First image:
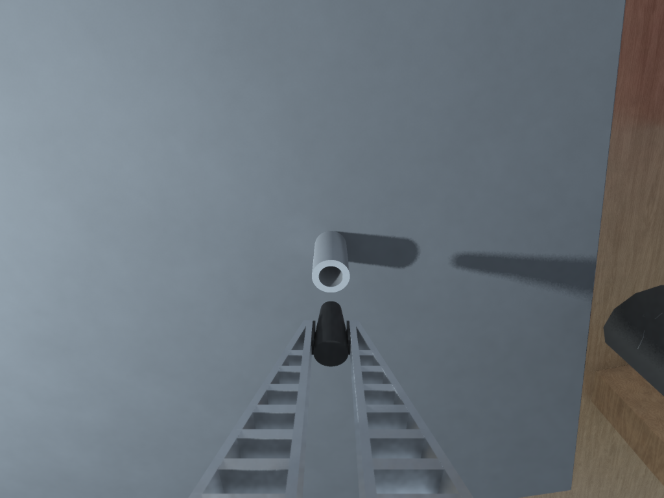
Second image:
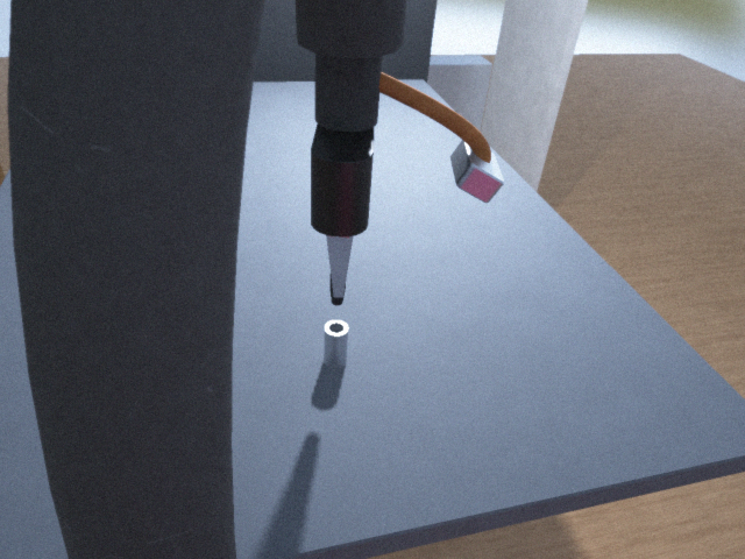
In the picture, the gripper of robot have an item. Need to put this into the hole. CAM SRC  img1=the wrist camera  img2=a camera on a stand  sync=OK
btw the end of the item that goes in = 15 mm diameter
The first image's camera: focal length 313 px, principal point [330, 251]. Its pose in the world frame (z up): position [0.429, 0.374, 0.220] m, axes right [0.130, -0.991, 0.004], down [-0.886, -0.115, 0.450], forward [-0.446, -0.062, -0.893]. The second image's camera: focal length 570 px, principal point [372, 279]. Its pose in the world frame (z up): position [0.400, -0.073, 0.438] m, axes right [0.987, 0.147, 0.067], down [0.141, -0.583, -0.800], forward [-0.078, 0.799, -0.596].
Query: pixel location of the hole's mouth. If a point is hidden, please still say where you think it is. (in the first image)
[330, 276]

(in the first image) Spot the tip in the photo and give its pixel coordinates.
[330, 309]

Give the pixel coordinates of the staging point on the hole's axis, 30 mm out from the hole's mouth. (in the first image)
[331, 304]

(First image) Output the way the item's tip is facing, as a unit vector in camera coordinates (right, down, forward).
[0.00, -0.45, 0.89]

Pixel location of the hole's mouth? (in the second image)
[336, 327]

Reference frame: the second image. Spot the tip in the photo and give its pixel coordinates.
[337, 302]

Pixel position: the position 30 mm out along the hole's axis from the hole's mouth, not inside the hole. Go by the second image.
[337, 305]

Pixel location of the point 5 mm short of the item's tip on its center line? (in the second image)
[337, 298]

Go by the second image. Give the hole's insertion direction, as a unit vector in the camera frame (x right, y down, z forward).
[-0.07, 0.80, 0.60]

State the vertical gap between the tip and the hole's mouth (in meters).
0.034

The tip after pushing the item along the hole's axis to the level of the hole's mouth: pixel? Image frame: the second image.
[336, 327]

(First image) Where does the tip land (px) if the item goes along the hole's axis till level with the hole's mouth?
[330, 277]
